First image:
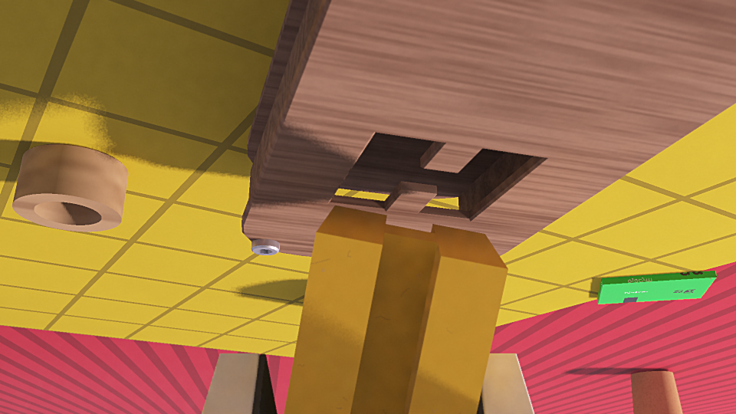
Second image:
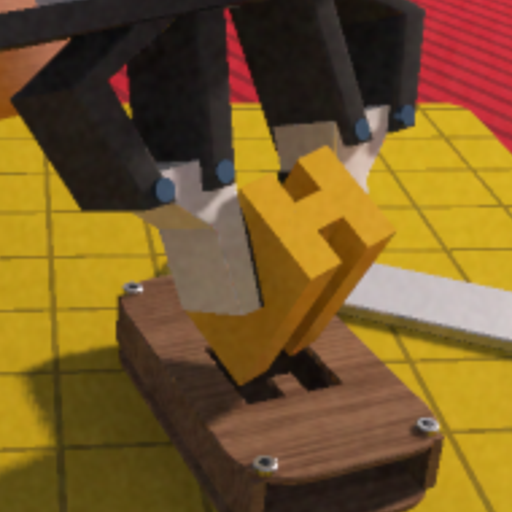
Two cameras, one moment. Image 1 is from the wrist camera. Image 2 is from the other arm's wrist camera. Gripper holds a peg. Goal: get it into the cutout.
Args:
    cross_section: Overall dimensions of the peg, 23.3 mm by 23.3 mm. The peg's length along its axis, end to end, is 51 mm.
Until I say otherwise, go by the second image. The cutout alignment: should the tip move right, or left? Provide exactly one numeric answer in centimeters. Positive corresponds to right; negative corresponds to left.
0.6

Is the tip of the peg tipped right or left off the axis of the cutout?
left

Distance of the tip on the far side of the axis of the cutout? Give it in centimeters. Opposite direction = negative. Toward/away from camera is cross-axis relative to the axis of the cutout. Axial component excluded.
0.1

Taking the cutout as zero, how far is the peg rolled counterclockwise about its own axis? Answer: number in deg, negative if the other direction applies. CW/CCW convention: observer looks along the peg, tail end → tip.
17.1

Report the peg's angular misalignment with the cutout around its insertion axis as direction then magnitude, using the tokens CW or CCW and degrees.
CCW 17.1

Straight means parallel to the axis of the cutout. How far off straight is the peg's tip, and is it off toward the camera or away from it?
29.9°, away from the camera

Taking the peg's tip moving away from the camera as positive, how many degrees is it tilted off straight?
29.9°

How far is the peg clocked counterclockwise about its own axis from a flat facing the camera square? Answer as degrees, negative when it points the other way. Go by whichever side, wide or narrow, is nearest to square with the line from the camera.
-25.0
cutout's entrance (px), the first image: [429, 183]
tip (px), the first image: [410, 233]
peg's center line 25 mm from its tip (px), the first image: [376, 404]
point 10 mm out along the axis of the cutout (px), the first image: [431, 246]
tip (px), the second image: [248, 323]
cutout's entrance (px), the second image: [271, 365]
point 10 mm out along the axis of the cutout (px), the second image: [275, 329]
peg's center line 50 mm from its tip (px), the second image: [318, 211]
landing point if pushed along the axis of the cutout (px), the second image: [245, 359]
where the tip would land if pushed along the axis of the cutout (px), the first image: [409, 166]

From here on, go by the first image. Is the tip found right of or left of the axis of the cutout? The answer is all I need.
left

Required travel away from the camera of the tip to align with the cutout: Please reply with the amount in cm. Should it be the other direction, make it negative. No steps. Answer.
0.6

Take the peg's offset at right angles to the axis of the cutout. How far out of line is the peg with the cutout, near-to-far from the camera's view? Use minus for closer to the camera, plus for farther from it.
-6 mm
